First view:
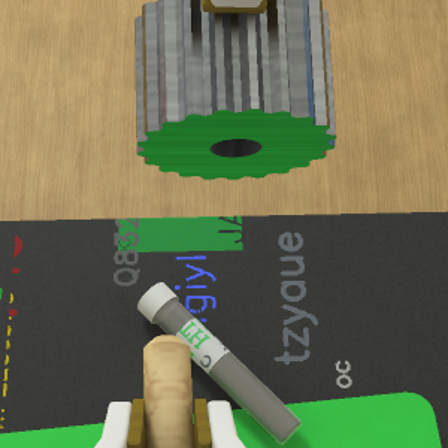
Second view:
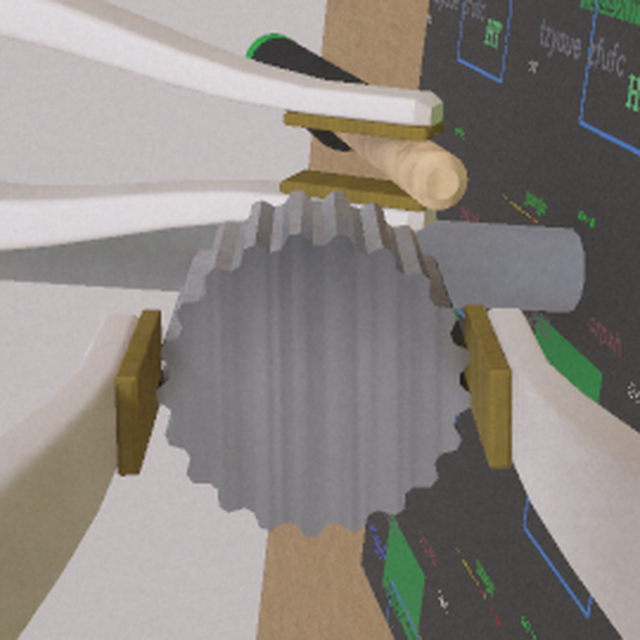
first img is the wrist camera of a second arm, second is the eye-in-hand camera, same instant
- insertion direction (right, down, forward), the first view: [0.05, 0.93, -0.37]
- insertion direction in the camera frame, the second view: [-0.21, -0.13, 0.97]
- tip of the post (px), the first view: (166, 339)
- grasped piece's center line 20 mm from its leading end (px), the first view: (231, 28)
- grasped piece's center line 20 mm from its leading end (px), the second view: (315, 385)
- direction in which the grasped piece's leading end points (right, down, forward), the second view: [-0.03, -0.14, 0.99]
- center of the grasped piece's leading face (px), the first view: (235, 148)
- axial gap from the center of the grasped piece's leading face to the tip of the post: 23.6 mm
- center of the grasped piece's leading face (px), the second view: (314, 324)
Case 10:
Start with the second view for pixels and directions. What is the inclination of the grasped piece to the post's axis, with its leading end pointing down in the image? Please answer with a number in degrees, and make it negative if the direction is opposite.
-0.3
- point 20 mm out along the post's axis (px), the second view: (488, 216)
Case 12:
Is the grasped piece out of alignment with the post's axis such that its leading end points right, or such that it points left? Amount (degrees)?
right, 10.0 degrees
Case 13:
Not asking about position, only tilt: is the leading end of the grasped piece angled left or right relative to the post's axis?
right
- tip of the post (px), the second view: (442, 183)
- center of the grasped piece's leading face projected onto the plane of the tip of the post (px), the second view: (281, 271)
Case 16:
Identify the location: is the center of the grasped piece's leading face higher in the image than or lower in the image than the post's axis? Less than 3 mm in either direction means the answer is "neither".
lower
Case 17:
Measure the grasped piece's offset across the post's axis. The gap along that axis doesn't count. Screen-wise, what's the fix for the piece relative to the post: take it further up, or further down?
Take it further up on the screen.
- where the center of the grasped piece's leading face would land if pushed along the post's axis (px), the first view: (246, 290)
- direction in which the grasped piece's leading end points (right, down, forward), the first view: [0.03, 0.98, -0.21]
